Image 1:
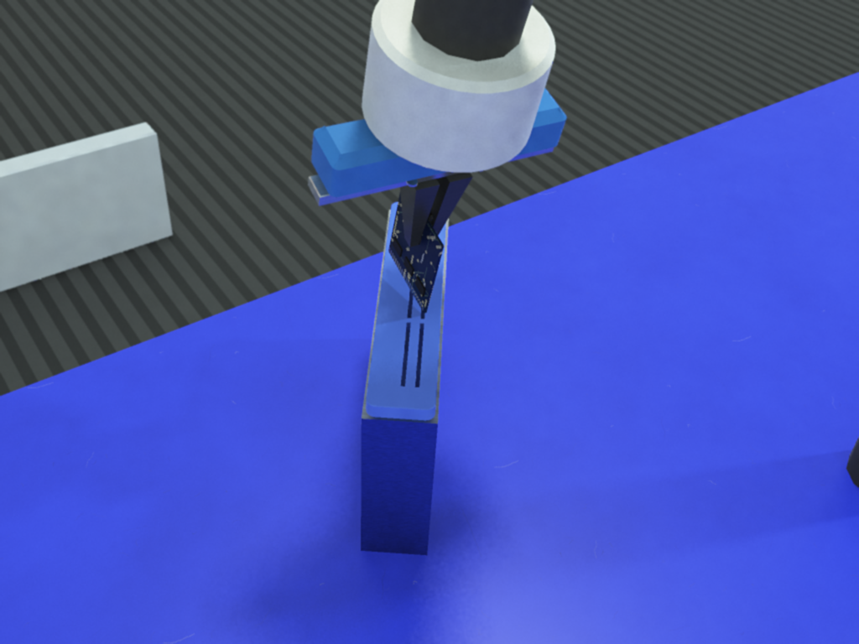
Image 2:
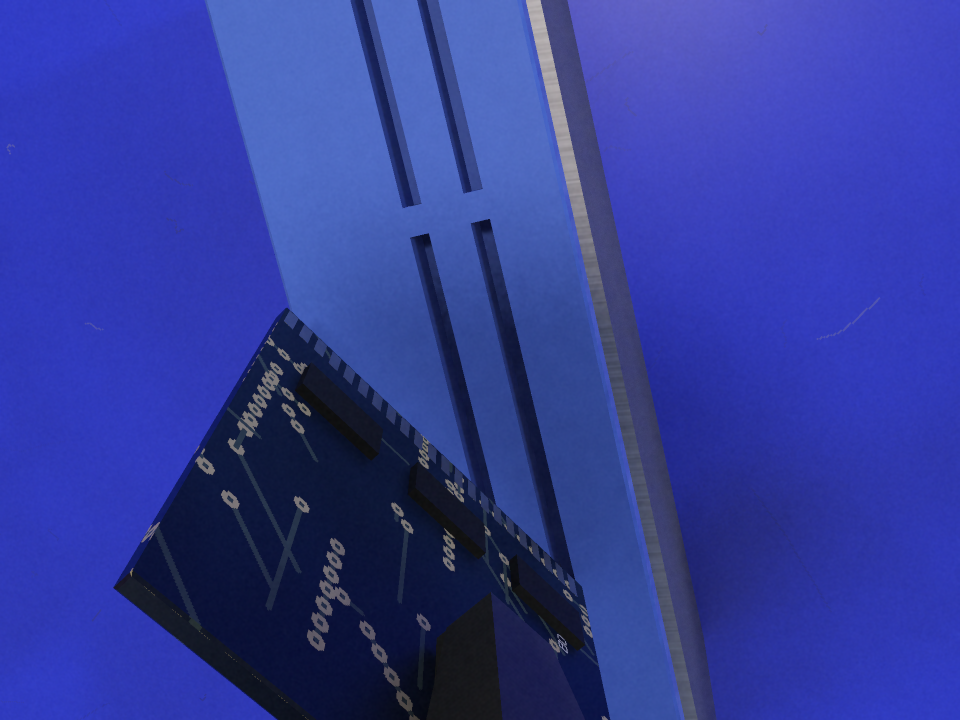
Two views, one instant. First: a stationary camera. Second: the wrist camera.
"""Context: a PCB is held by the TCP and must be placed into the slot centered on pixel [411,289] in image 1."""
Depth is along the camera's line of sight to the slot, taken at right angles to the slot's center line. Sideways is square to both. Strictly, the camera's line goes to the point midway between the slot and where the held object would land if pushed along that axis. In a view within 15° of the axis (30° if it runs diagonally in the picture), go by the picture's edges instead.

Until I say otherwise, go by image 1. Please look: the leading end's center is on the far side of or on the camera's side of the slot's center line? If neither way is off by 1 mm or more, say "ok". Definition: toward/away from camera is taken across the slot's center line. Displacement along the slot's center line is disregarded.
ok
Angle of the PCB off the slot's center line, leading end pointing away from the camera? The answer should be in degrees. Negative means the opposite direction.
9.1
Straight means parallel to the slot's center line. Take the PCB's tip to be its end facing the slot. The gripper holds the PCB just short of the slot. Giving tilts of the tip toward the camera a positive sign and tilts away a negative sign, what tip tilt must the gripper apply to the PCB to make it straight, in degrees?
+9.1°
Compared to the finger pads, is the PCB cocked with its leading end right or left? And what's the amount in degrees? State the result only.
left, 1.8°
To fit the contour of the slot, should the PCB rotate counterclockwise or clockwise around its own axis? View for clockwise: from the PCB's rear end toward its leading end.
clockwise
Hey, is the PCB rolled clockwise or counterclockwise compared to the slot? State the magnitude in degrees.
counterclockwise, 29.3°
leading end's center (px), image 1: (406, 281)
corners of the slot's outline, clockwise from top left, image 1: (412, 263), (416, 263), (411, 318), (407, 318)
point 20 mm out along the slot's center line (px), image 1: (413, 259)
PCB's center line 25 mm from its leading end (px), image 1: (414, 249)
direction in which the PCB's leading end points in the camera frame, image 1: [-0.17, 0.63, 0.76]
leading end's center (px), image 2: (436, 458)
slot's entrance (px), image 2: (469, 434)
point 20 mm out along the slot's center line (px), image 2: (436, 496)
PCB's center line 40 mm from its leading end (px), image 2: (424, 702)
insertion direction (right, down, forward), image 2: [0.14, -0.21, 0.97]
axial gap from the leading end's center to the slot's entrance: 6 mm
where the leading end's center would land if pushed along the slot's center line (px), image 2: (446, 442)
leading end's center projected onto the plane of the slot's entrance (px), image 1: (406, 289)
